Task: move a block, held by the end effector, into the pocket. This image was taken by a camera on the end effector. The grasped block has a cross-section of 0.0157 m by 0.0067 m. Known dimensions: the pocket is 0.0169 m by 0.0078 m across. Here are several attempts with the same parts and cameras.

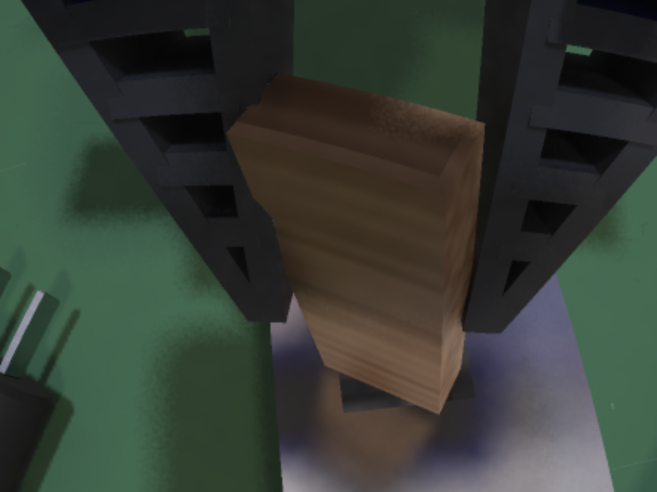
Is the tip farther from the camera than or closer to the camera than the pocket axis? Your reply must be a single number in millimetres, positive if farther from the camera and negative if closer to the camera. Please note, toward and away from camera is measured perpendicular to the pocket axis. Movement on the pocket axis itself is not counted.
+0.4
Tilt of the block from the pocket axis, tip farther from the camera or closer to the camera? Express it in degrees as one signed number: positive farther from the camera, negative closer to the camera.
+2
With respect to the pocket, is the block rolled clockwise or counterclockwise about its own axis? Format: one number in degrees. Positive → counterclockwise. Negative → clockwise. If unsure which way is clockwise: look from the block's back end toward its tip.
-34
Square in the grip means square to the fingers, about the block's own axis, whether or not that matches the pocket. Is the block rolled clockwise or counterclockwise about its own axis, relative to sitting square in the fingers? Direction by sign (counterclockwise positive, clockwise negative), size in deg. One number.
-24

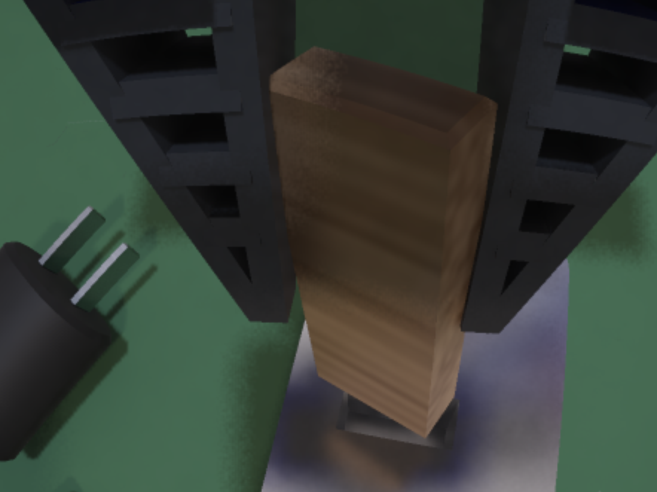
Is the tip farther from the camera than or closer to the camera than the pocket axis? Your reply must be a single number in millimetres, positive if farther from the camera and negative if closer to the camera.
-1.2
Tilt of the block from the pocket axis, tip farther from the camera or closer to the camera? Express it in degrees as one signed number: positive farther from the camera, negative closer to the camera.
-8
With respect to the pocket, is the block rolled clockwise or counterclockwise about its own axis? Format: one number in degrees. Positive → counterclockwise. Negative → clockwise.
-23
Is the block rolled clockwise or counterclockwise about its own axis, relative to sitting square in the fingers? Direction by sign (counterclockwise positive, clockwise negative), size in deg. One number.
-32

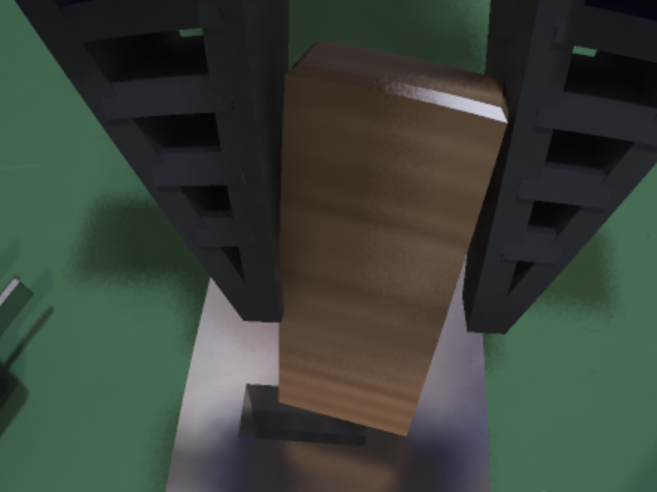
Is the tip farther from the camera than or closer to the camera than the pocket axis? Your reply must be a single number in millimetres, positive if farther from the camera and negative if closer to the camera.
-0.5
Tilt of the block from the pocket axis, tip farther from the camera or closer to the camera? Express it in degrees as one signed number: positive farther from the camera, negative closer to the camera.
-7
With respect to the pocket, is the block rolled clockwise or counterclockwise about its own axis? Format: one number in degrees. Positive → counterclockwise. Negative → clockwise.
-12
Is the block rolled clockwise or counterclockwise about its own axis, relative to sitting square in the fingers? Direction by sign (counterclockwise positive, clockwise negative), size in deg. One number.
-11

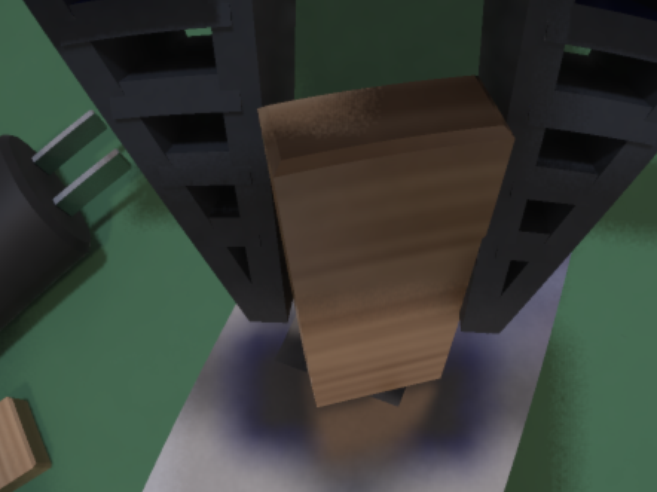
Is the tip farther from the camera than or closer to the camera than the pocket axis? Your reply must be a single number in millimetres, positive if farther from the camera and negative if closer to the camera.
-1.9
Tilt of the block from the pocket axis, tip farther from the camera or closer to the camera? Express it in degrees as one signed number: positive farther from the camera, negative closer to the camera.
-1
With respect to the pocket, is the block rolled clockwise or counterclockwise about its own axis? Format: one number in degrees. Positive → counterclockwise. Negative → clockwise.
+36
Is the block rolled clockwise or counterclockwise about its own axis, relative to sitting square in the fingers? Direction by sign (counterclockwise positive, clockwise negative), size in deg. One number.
+17

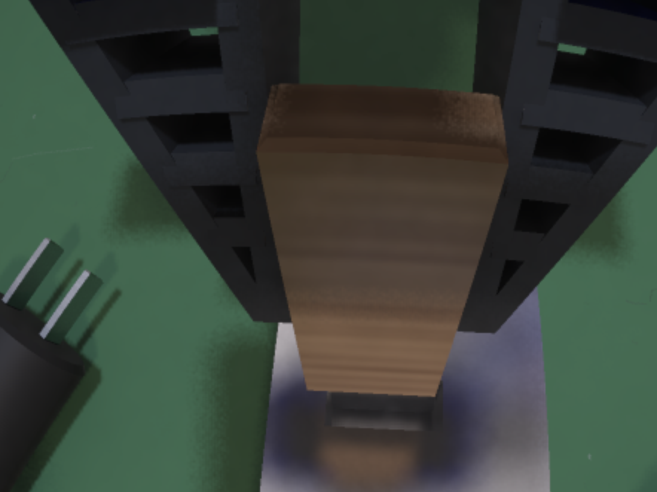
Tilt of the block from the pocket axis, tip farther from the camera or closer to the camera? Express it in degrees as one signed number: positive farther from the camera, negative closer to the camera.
0
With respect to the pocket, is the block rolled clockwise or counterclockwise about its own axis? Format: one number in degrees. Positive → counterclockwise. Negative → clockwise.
0
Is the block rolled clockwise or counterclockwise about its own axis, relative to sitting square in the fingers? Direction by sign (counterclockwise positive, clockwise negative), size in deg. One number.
0
